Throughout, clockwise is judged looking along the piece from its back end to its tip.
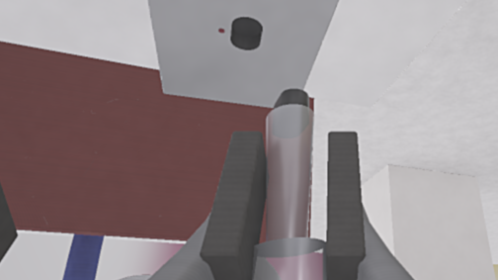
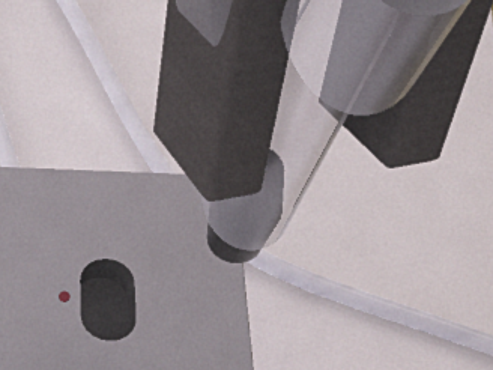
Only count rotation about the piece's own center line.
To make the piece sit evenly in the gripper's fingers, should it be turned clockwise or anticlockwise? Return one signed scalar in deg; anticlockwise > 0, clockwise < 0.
23.0

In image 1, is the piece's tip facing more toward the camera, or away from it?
away
